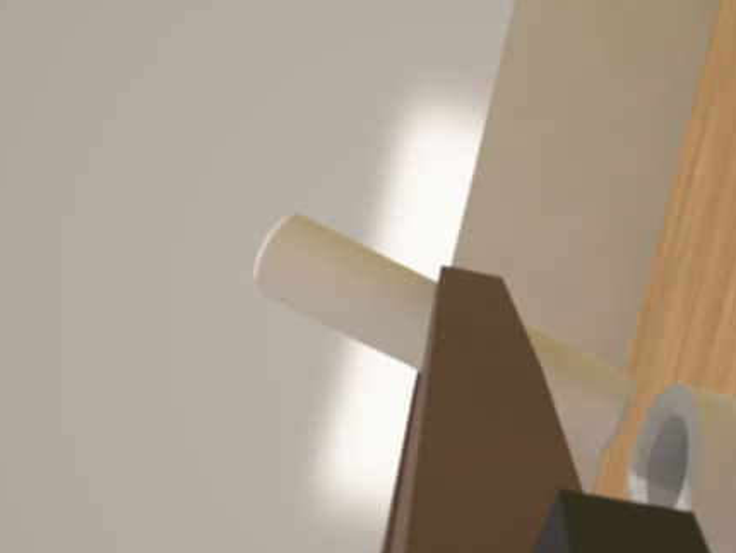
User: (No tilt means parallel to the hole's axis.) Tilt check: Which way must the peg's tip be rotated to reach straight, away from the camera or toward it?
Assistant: The tip must be rotated 4° away from the camera.
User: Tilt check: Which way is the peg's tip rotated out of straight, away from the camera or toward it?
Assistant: The tip is rotated 4° toward the camera.
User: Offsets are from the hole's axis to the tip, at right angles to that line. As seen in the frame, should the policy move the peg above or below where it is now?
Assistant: Below
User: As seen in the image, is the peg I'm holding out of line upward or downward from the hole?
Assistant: upward
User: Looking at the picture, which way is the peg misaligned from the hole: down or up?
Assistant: Up
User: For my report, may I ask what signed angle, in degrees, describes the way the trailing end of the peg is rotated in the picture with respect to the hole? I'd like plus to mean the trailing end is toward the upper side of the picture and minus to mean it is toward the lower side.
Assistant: +13°
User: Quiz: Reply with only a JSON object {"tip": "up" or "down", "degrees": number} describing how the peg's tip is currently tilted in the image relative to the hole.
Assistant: {"tip": "down", "degrees": 13}
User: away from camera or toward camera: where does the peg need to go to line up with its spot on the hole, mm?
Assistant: toward camera, 12.2 mm
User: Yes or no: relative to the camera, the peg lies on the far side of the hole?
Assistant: Yes
